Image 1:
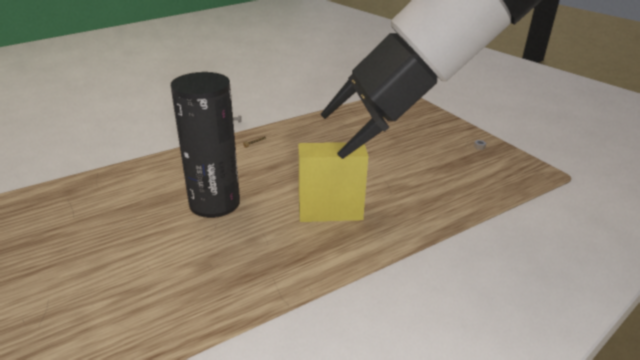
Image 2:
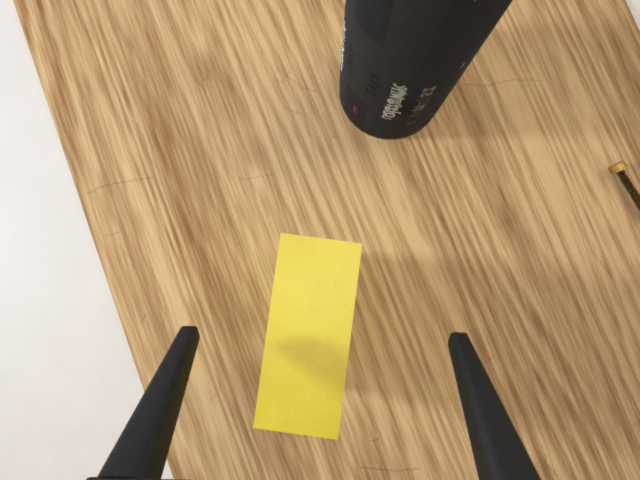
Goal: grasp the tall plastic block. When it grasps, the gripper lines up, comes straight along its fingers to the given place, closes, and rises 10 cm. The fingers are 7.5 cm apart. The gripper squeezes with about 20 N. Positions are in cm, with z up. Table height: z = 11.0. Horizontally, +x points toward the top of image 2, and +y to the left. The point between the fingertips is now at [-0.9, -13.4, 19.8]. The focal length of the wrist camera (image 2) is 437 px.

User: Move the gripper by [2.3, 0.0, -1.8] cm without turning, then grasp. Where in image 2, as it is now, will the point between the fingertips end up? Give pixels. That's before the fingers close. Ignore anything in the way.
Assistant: [324, 261]

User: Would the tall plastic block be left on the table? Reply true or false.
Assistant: false

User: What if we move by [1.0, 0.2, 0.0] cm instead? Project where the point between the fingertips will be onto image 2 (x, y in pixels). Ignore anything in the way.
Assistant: [317, 301]

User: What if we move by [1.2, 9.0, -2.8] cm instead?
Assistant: [80, 292]

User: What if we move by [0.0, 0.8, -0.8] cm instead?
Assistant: [298, 331]

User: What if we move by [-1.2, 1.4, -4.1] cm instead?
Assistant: [288, 352]
